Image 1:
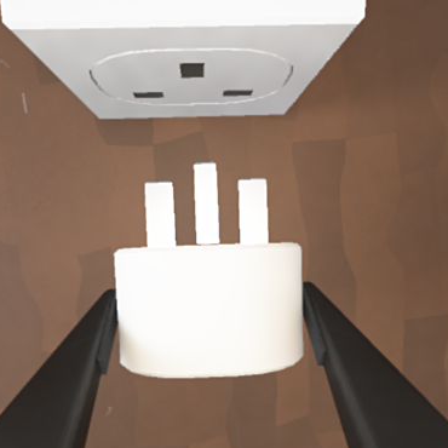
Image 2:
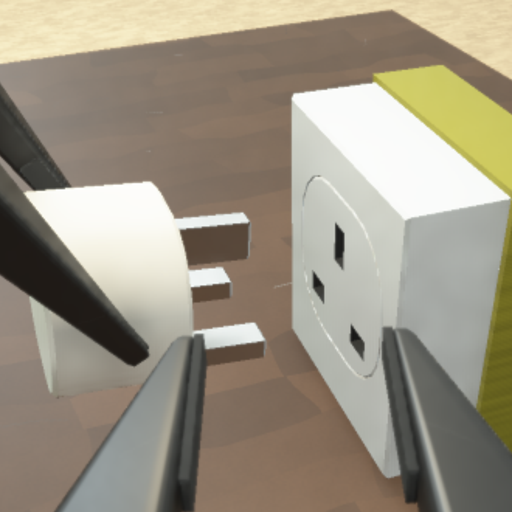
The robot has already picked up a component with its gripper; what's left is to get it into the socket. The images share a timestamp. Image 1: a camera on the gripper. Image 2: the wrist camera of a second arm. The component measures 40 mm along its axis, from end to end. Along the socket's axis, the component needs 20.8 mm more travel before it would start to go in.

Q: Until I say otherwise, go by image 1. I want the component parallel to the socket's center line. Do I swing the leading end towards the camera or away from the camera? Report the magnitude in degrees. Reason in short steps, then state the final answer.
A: If it were straight, the component would be seen about 84° from end-on
It's seen about 79° from end-on
Its tail end leans 84 - 79 = 5° towards the camera, so its leading end points away from the camera
Answer: towards, 5°

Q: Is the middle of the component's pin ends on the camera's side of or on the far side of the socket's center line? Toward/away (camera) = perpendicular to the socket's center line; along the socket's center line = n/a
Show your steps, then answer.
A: Image 1: leading end at (205, 173), socket at (192, 82)
Image 2: leading end at (246, 269), socket at (338, 277)
Let g be the gap along the axis, d the offset away from image 1's camera, and s the offset to the right in image 1
s ≈ 2.0 mm
In image 1 it looks 17.7 mm out along the axis: 0.96 g + 0.28 d = 17.7
In image 2 it looks -5.2 mm across the axis (down is positive): 0.82 d + 0.58 s = -5.2
Solving: g = 20.7 mm, d = -7.8 mm
Answer: camera's side

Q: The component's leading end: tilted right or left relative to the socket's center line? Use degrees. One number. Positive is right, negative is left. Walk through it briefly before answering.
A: Leading end at (205, 173)
30 mm back along its center line: (210, 310)
If it were straight, that would be at (210, 308)
The difference has a component of 0.0 px left
At about 4.44 px/mm, that's 0.0 / 4.44 = 0.0 mm
Its tail end leans asin(0.0 / 30) = 0° that way
Answer: 0
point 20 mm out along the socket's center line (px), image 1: (196, 173)
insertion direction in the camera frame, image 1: [-0.03, -0.99, -0.17]
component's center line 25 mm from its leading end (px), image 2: (119, 284)
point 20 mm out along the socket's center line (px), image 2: (248, 295)
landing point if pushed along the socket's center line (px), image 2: (343, 250)
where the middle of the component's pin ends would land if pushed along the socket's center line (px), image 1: (201, 70)

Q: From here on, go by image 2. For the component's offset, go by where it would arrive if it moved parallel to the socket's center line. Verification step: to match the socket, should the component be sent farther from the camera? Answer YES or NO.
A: YES

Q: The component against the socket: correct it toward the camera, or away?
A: away
